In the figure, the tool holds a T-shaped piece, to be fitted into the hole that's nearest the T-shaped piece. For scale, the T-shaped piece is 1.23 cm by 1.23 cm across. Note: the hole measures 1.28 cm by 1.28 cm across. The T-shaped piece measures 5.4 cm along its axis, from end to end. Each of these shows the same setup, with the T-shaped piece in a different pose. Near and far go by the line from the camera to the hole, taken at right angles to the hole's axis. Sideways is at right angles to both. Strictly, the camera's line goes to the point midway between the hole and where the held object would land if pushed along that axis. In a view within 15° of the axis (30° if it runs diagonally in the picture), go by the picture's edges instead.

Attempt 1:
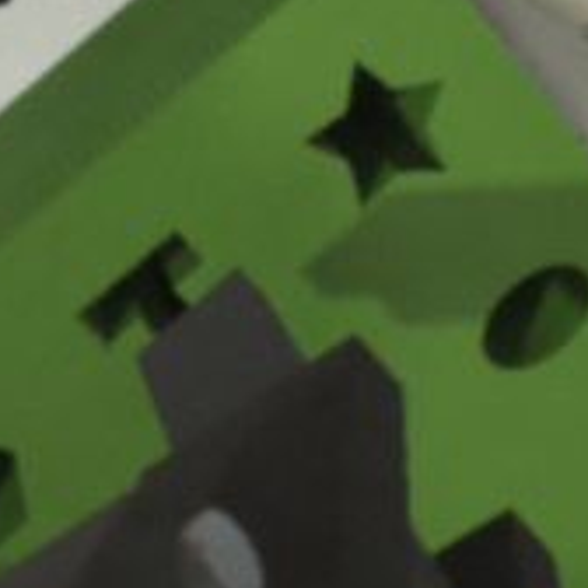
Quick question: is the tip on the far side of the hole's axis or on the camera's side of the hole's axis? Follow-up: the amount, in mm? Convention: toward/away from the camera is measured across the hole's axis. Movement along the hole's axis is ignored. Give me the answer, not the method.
Camera's side, 2.2 mm

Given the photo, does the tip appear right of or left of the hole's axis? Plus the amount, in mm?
Right, 3.7 mm

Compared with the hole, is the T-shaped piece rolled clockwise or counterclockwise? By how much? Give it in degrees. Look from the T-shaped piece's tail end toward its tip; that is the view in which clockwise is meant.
0 deg

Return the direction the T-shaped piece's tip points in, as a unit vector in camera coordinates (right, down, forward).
[-0.27, -0.20, 0.94]

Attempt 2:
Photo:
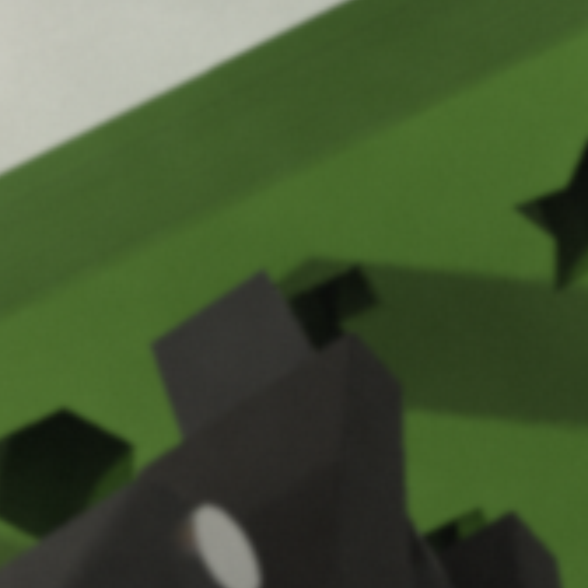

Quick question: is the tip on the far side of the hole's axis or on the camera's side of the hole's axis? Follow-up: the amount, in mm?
Camera's side, 2.9 mm

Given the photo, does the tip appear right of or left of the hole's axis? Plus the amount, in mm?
Left, 8.2 mm

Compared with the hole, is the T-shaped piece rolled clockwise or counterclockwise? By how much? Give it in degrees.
Counterclockwise, 4 deg

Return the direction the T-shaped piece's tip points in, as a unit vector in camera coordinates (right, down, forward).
[-0.24, -0.20, 0.95]

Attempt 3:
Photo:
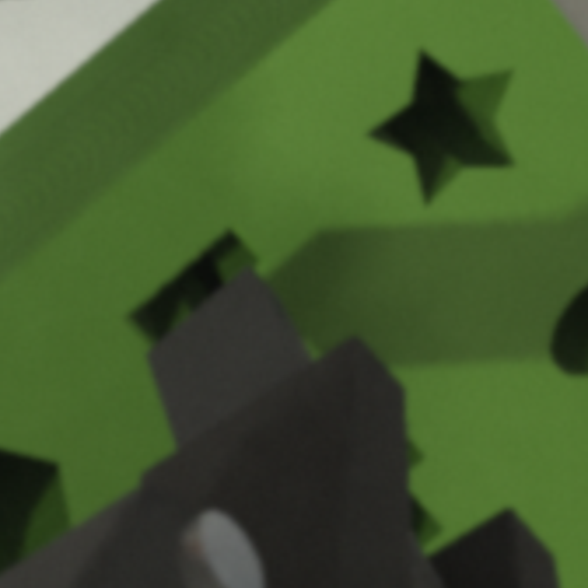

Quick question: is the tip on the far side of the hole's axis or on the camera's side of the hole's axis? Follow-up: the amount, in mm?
0.0 mm

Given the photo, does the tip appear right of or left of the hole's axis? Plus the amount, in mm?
0.0 mm

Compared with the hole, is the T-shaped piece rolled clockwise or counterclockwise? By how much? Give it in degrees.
0 deg

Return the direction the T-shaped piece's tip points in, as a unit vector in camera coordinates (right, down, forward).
[-0.24, -0.20, 0.95]
